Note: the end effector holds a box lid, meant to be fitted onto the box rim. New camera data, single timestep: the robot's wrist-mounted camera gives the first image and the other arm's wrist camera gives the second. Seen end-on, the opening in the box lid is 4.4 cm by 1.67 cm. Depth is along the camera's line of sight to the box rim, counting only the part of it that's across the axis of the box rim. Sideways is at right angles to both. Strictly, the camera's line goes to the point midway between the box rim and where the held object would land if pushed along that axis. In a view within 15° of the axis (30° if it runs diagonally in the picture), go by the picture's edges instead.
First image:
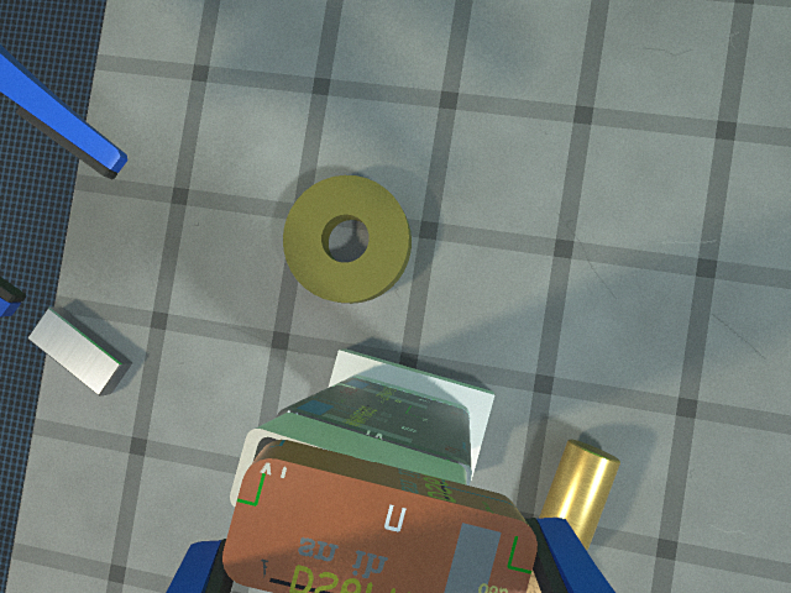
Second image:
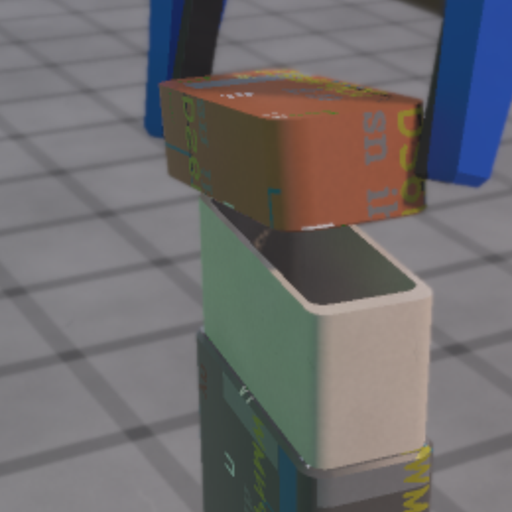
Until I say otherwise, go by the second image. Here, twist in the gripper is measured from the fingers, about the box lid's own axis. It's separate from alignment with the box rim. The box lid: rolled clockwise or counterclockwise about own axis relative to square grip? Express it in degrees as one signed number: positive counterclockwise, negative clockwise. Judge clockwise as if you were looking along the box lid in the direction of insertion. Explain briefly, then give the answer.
Across its leading end, its midline runs from [214, 200] to [356, 180]
Square in the fingers, that would run from [225, 204] to [344, 177]
So it's rolled about 18° clockwise
So: -18

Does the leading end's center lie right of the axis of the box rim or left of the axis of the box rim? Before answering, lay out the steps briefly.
Leading end at [287, 190], box rim at [306, 239]
Gap along the axis ≈ 4.0 mm
Pushed straight on, it lands at [287, 219]
Its miss has a component of 19.4 px left
Scale that way ≈ 7.74 px/mm
Offset = 19.4 / 7.74 = 2.5 mm
So: Left

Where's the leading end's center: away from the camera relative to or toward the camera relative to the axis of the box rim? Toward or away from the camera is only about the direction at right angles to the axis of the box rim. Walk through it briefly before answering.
The second image: leading end at [287, 190], box rim at [306, 239]
The first image: leading end at [380, 521], box rim at [345, 500]
Let g be the gap along the axis, d the offset away from the second image's camera, and s the offset to the right in the second image
s ≈ -2.5 mm
In the second image it looks 6.4 mm out along the axis: 0.93 g + 0.38 d = 6.4
In the first image it looks 7.1 mm across the axis (right is positive): 1.0 d - 0.06 s = 7.1
Solving: g = 4.0 mm, d = 7.0 mm
So: Away

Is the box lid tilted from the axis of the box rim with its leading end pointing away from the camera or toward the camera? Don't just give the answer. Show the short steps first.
If it were straight, the box lid would be seen about 70° from end-on
It's seen about 79° from end-on
Its back end leans 79 - 70 = 9° away from the camera, so its leading end points toward the camera
So: Toward
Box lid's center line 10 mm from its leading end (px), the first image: [381, 544]
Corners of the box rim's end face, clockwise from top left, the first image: [249, 425], [469, 494], [446, 579], [226, 505]
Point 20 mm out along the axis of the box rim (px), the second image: [307, 84]
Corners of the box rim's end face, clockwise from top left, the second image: [194, 192], [300, 178], [439, 296], [314, 317]
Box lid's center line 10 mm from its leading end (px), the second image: [281, 113]
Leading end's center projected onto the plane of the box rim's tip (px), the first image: [383, 514]
